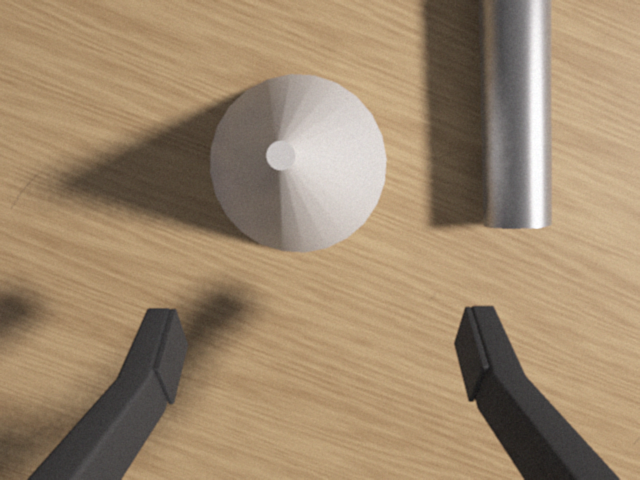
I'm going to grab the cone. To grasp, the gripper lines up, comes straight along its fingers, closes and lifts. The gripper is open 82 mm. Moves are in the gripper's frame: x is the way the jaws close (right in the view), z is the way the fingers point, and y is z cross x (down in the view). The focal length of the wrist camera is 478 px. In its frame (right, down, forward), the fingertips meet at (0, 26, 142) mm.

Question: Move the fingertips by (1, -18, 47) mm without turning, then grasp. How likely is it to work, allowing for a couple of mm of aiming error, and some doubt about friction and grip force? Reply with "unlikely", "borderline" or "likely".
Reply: borderline

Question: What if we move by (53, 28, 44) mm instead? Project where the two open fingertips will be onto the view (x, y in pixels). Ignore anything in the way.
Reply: (350, 281) and (553, 280)

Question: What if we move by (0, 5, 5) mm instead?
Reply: (189, 322) and (452, 320)
